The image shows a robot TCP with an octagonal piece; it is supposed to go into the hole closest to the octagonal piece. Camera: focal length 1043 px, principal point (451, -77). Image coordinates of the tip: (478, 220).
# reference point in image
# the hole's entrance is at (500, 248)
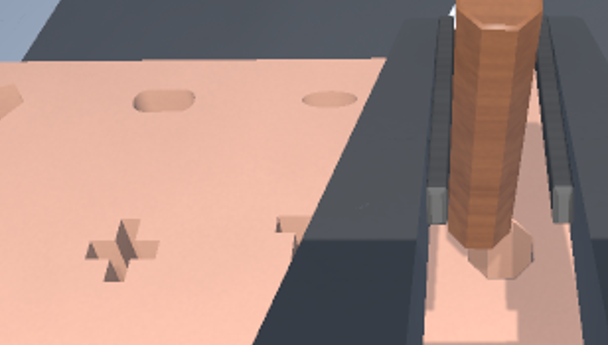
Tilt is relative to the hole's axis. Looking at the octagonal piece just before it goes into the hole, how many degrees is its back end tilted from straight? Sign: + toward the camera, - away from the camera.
+8.4°
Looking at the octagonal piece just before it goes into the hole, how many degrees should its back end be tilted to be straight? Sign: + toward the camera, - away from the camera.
-8.4°
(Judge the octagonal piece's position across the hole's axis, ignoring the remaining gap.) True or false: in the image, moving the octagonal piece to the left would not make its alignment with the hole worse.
False
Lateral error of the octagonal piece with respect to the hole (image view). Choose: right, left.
Left
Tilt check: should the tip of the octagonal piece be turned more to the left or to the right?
right
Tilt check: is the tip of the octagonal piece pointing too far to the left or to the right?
left
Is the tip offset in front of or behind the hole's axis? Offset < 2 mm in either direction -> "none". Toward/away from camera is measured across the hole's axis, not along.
none
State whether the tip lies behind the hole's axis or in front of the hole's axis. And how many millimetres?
0 mm
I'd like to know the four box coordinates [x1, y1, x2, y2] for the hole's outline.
[468, 220, 533, 277]
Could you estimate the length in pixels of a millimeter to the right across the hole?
6.1
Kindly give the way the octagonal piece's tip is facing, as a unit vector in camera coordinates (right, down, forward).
[-0.02, 0.64, 0.77]
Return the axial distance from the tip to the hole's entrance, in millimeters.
8 mm
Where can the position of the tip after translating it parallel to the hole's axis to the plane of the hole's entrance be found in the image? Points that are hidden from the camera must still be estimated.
(479, 246)
